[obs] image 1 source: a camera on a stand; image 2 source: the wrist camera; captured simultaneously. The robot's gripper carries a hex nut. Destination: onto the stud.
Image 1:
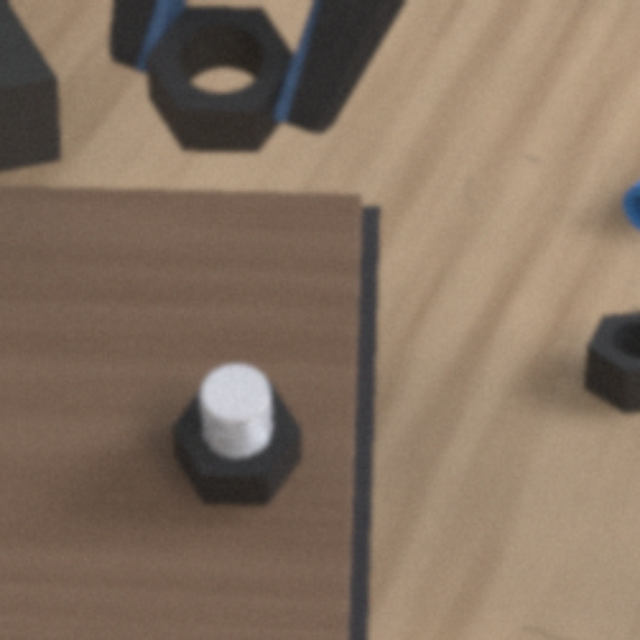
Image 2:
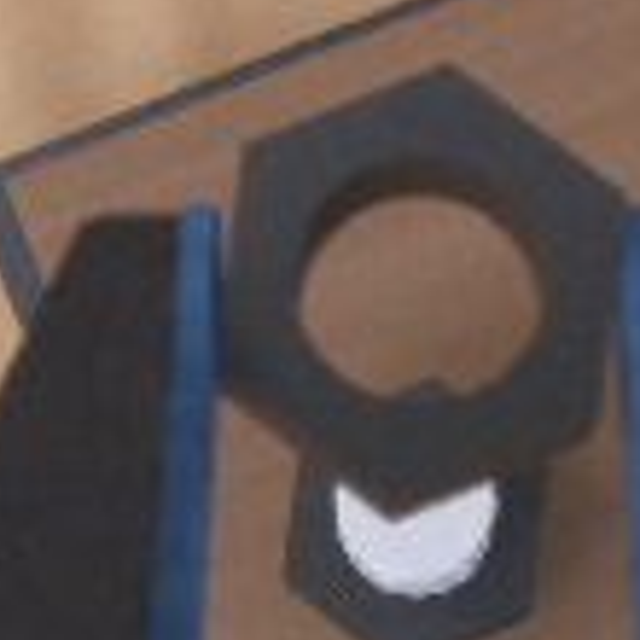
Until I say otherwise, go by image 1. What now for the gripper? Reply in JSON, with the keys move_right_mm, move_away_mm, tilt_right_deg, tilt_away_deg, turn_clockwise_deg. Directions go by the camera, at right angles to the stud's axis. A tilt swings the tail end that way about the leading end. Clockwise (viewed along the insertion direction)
{"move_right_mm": 0.0, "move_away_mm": 0.0, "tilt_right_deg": 0, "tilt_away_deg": 0, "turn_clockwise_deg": 0}
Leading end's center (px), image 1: x=223, y=102
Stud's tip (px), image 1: x=235, y=392
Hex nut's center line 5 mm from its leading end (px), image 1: x=222, y=69
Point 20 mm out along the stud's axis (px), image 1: x=231, y=287
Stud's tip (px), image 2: x=416, y=500
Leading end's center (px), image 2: x=419, y=314
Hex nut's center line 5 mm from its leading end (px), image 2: x=419, y=287
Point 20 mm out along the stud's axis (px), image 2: x=417, y=442
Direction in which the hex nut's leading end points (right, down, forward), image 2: [0.00, 0.25, 0.97]
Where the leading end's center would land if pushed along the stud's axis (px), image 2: x=416, y=500
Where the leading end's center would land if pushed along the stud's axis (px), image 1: x=235, y=391

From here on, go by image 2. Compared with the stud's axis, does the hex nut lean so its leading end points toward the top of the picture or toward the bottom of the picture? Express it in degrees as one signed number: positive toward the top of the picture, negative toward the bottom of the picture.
0
